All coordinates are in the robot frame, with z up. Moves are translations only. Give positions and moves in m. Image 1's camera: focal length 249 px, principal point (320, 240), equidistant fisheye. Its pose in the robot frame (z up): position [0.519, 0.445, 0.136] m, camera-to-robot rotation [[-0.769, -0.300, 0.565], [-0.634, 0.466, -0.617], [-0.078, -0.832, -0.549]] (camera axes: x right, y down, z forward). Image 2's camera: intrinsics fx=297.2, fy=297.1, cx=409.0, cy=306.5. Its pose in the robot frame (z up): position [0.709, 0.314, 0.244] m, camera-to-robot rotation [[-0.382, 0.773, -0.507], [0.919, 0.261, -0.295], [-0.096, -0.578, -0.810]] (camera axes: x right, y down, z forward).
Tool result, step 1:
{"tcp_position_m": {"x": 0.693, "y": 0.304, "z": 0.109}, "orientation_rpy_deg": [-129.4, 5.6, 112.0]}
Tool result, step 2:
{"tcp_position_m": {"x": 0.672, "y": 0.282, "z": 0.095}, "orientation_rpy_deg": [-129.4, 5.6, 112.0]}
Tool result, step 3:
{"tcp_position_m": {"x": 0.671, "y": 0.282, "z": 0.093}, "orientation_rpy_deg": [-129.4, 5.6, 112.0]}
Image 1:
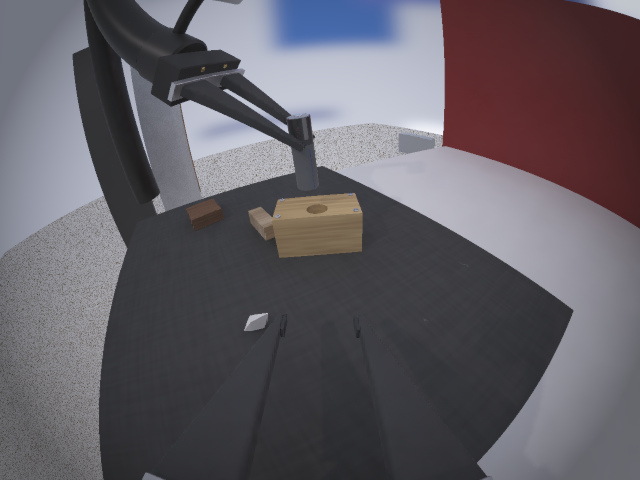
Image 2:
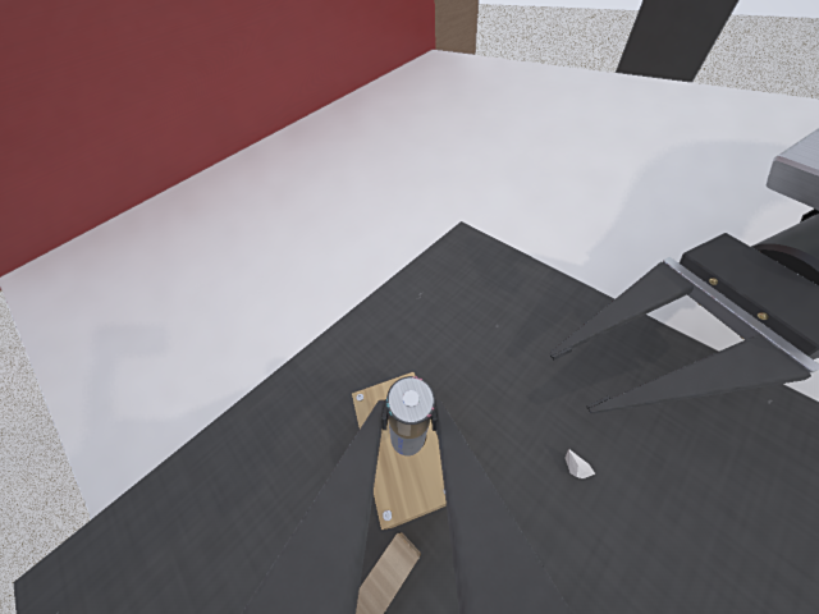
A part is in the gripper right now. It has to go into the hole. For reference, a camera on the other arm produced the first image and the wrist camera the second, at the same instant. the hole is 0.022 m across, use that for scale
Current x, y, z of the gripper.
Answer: {"x": 0.671, "y": 0.282, "z": 0.093}
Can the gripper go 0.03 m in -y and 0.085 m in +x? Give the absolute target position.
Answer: {"x": 0.756, "y": 0.252, "z": 0.093}
